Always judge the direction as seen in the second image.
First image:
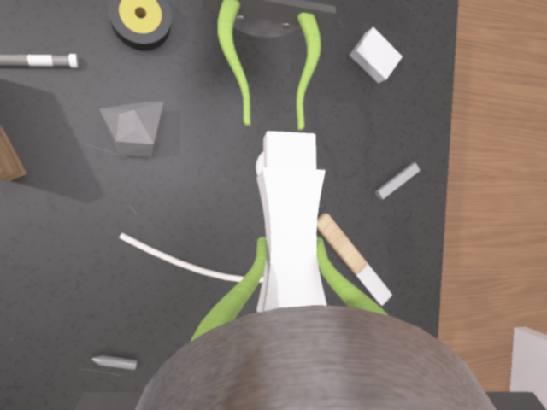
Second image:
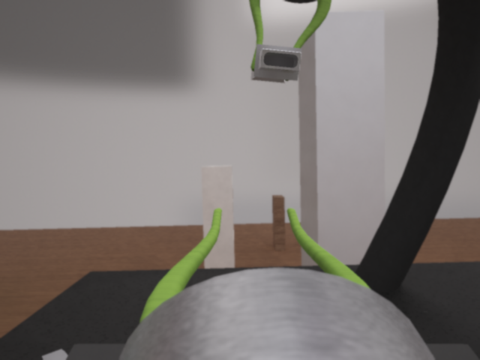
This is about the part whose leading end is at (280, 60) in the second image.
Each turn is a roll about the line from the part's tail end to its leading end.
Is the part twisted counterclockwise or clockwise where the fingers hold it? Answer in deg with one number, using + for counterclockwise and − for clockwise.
10
